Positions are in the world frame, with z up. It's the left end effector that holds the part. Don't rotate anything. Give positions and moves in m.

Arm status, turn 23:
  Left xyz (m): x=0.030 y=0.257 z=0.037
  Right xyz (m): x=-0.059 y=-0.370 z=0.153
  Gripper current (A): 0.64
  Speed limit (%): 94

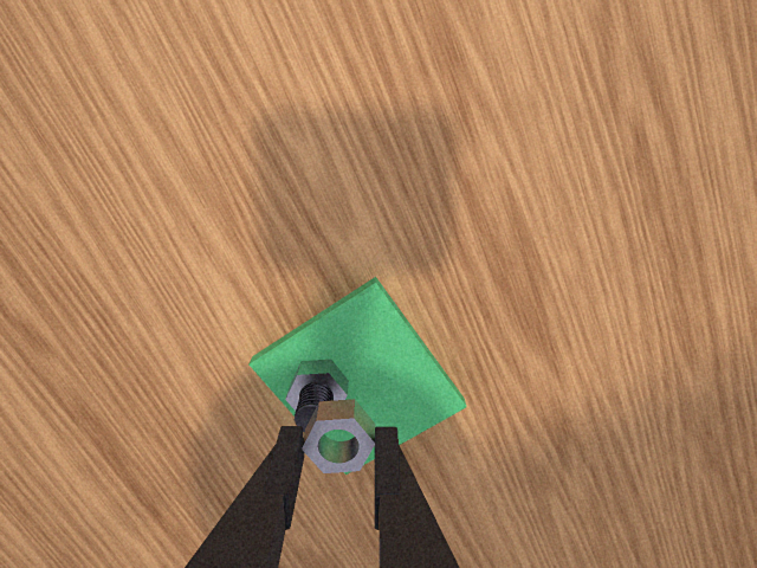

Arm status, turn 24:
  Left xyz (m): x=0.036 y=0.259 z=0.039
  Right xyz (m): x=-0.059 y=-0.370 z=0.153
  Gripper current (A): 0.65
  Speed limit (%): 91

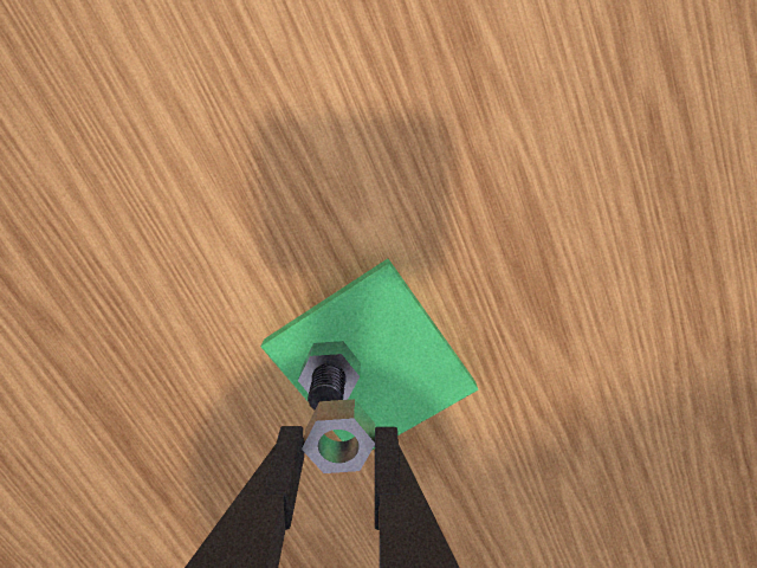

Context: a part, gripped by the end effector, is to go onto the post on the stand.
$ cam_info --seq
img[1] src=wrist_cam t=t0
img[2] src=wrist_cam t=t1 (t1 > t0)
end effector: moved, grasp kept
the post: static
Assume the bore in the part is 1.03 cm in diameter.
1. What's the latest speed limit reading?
91%
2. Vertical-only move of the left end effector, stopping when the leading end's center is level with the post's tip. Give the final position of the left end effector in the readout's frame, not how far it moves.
x=0.036 y=0.259 z=0.032
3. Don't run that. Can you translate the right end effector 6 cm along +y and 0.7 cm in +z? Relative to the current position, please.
x=0.000 y=0.060 z=0.007
